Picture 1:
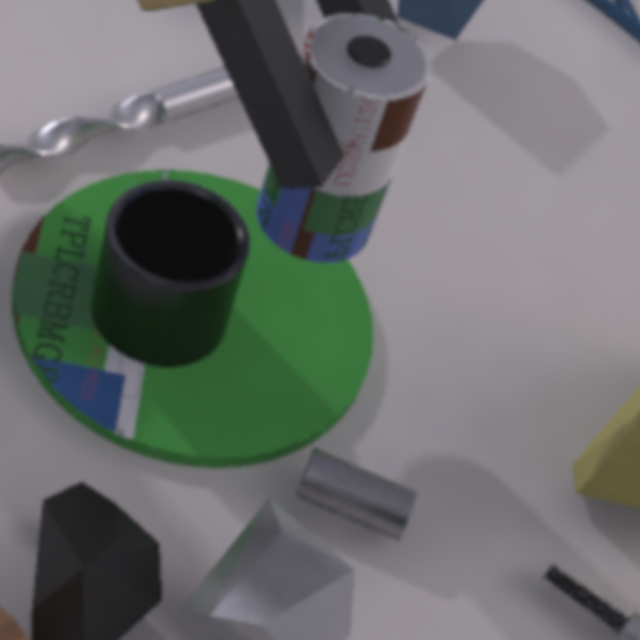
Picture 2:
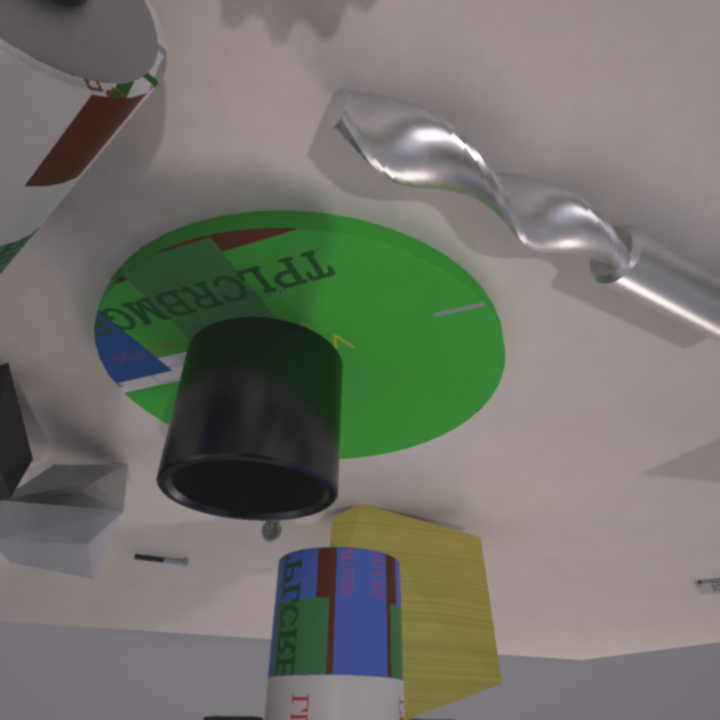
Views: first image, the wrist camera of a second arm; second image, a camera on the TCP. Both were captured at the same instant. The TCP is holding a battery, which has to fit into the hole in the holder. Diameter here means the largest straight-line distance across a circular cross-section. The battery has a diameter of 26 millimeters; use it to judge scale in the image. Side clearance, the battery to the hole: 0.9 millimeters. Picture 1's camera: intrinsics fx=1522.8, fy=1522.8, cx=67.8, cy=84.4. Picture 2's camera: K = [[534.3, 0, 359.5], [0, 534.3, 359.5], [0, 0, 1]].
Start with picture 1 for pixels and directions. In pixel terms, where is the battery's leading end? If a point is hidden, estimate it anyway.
[313, 219]
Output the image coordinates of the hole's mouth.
[178, 231]
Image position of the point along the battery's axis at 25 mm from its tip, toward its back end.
[339, 141]
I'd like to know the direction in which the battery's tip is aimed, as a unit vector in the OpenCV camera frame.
[-0.11, 0.73, 0.68]
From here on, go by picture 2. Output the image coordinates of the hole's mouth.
[248, 493]
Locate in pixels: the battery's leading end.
[339, 562]
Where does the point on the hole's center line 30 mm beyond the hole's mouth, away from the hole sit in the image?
[223, 683]
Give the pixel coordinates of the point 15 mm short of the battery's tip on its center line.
[337, 640]
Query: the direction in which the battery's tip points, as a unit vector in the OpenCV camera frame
[0.01, -0.82, 0.57]
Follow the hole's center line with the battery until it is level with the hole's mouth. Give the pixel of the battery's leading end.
[340, 534]
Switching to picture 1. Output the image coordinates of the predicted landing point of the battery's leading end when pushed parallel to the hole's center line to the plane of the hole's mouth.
[307, 237]
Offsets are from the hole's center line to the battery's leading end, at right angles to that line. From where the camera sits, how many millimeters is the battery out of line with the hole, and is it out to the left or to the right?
27.9 mm, to the right
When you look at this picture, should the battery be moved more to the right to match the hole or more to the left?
left
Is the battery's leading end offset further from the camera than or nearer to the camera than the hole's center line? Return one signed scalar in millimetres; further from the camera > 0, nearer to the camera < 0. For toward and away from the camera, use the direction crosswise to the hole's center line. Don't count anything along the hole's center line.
9.7
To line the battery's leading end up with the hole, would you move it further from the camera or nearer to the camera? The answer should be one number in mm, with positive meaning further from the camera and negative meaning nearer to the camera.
-9.7
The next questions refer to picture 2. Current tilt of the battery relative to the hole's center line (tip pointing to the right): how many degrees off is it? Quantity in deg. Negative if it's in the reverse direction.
0
